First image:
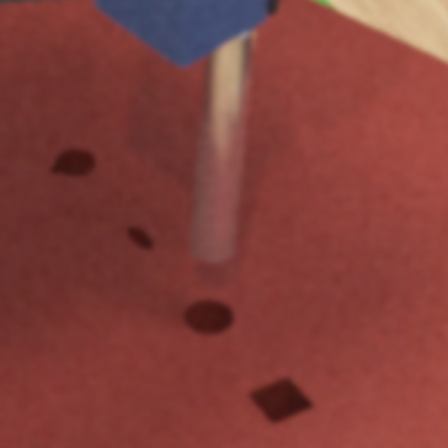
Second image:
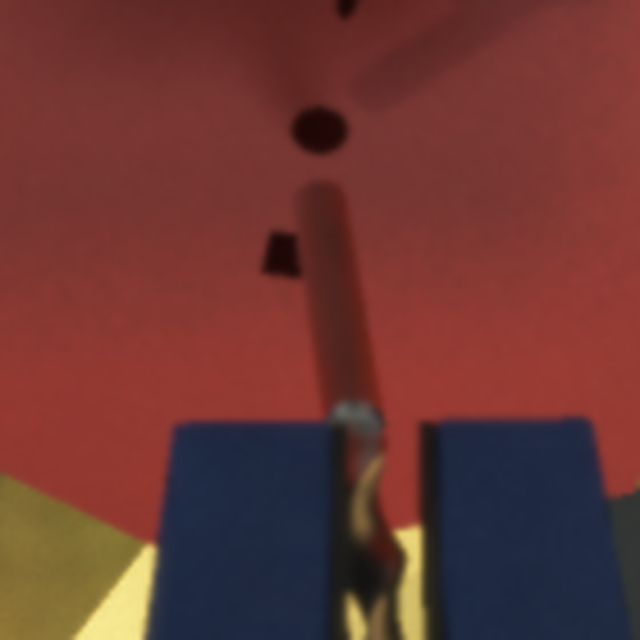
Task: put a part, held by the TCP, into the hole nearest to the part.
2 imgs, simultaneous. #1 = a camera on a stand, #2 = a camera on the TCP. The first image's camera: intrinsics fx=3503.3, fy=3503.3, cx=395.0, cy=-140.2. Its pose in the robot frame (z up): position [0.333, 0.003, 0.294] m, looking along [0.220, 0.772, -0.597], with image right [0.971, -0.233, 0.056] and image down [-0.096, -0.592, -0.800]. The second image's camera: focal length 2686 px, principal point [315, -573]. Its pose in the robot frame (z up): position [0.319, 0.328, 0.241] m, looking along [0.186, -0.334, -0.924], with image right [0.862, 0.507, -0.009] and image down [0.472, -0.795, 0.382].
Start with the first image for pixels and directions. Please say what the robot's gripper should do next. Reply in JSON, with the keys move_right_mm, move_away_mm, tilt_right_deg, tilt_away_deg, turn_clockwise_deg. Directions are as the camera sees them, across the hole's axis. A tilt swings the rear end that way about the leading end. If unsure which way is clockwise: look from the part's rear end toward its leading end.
{"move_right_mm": 0.0, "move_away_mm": 0.0, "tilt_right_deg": -3, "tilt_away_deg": -6, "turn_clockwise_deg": 0}
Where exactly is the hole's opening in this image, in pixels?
[209, 317]
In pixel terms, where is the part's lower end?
[211, 251]
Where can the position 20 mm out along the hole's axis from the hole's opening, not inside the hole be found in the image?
[214, 145]
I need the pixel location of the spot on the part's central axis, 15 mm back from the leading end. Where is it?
[224, 109]
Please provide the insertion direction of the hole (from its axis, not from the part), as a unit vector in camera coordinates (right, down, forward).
[-0.06, 0.80, 0.60]
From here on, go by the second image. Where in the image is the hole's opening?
[319, 130]
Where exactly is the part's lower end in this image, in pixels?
[318, 199]
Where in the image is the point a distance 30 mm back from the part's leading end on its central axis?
[366, 498]
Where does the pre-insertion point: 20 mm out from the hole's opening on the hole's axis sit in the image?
[317, 315]
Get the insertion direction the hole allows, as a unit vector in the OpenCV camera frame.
[0.01, -0.38, 0.92]
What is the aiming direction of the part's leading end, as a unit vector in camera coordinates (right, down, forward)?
[-0.09, -0.34, 0.94]
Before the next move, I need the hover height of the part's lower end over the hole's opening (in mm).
8 mm
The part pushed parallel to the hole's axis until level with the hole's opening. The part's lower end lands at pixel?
[319, 131]
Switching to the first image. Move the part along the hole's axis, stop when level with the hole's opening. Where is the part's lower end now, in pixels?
[209, 317]
